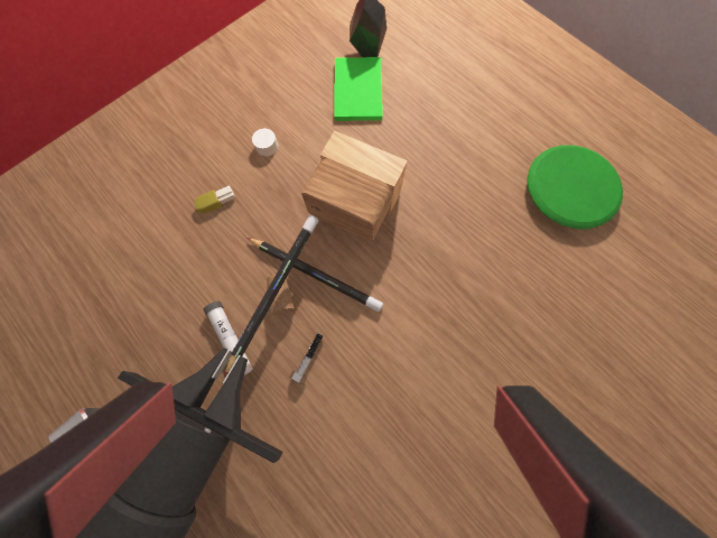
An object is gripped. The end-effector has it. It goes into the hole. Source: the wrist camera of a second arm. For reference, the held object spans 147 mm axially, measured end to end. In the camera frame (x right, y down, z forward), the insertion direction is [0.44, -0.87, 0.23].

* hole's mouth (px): [316, 208]
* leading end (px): [314, 217]
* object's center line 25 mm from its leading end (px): [300, 241]
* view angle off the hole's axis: 70.9 degrees
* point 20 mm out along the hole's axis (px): [305, 227]
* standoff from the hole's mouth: 10.7 mm
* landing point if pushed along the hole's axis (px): [320, 207]
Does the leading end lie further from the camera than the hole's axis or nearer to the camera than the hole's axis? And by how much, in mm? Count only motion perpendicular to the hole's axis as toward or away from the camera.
Hard to tell from this view: somewhere between 17.0 mm nearer and 4.0 mm nearer. A closer look or another angle would help.
